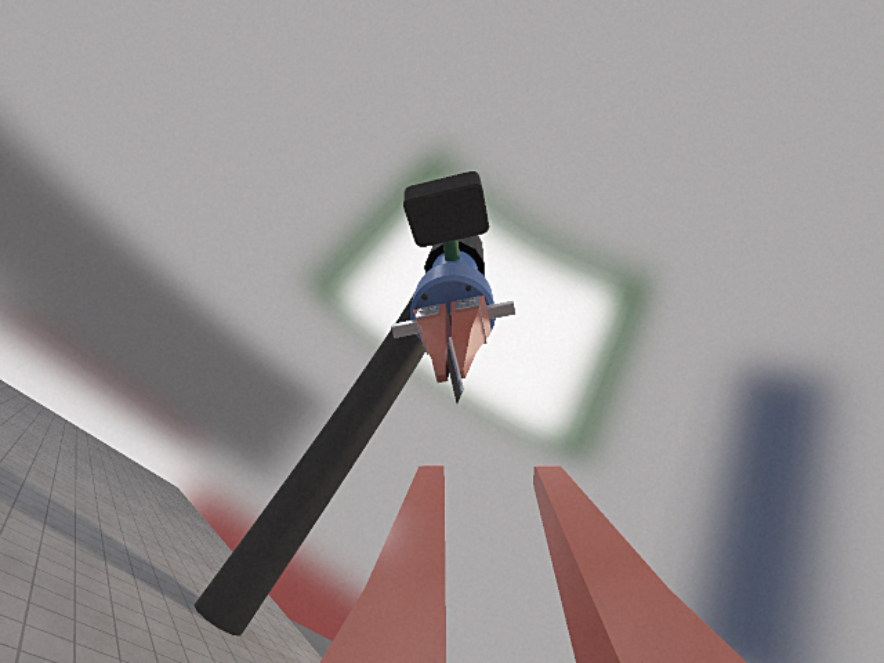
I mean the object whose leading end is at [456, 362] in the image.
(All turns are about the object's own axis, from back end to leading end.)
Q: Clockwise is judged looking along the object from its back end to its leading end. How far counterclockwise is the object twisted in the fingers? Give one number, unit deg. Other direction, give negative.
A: -4.8
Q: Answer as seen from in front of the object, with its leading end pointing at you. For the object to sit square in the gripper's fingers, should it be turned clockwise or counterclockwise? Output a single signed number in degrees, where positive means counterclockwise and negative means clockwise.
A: -4.8
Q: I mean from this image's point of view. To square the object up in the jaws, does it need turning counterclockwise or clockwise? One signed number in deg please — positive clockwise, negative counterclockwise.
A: 4.8
